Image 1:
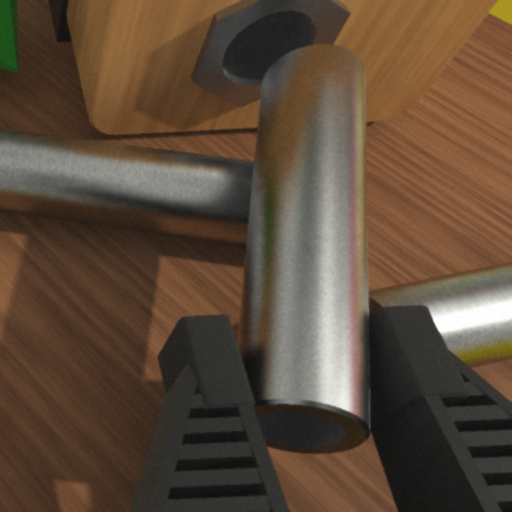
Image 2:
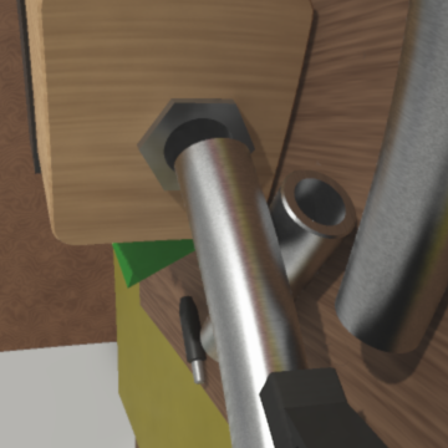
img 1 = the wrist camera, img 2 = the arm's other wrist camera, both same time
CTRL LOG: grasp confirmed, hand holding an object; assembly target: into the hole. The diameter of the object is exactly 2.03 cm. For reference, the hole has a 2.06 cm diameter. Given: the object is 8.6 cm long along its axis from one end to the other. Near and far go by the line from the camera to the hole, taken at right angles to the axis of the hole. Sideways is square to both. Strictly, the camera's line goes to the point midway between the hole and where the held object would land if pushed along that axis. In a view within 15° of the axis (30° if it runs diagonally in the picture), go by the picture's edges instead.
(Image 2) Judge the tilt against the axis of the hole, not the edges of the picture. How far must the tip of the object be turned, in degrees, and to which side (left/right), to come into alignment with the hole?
9 degrees, left
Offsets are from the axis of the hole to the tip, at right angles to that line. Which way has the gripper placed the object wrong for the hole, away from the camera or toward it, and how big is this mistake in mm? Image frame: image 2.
Toward the camera, 5 mm.
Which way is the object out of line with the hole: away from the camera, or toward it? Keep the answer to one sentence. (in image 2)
It is out of line toward the camera.
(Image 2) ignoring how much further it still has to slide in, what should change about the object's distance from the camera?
make it farther
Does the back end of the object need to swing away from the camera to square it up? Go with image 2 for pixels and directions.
No
